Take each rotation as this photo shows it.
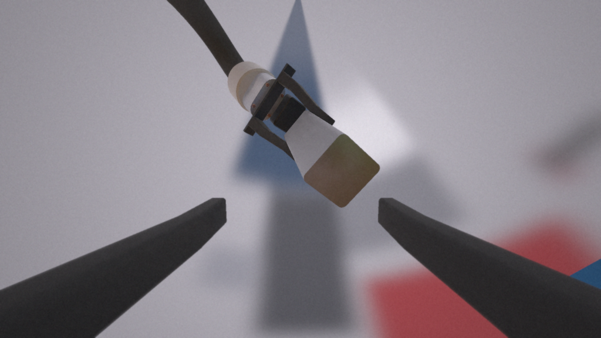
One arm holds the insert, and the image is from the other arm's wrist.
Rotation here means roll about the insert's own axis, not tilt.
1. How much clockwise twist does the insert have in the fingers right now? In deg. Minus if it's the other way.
5.2
